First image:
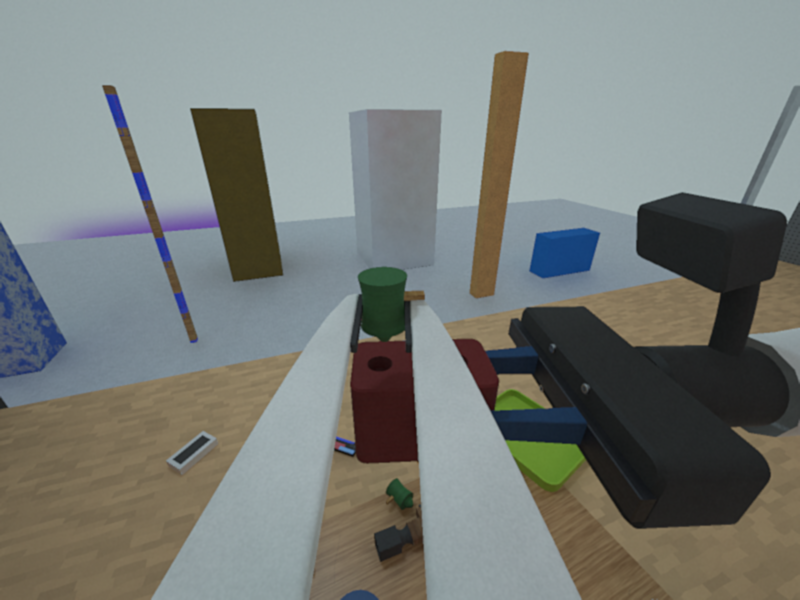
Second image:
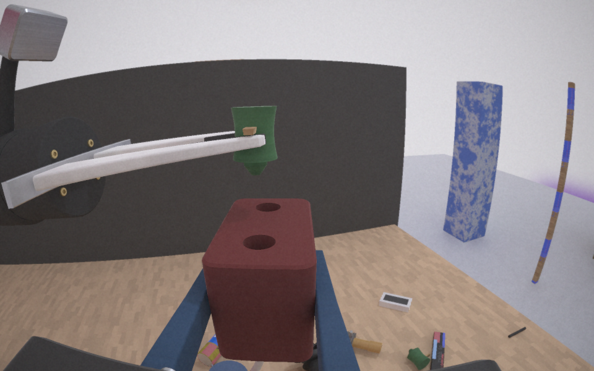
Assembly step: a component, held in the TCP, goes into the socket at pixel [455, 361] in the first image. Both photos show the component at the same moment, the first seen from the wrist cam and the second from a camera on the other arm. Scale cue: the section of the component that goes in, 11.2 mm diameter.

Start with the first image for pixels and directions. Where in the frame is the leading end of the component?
[384, 339]
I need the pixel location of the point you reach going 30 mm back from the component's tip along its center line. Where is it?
[382, 280]
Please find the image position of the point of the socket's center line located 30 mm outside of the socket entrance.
[460, 308]
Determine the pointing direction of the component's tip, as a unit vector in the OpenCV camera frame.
[0.01, 0.89, 0.45]
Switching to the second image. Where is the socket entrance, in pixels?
[259, 241]
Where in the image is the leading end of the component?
[255, 174]
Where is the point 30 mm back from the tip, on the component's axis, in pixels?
[253, 111]
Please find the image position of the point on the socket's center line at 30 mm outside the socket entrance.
[255, 165]
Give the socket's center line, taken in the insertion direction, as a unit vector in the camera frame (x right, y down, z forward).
[0.00, 0.96, 0.28]
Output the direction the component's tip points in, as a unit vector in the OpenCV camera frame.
[0.00, 0.96, 0.28]
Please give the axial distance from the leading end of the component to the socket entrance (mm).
17.7 mm
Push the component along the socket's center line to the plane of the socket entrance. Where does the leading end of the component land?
[257, 208]
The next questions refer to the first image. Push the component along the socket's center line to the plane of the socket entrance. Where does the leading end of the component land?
[385, 369]
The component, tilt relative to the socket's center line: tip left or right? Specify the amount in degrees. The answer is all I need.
0°
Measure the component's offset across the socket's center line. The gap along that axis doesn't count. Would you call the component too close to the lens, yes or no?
Yes
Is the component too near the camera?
Yes
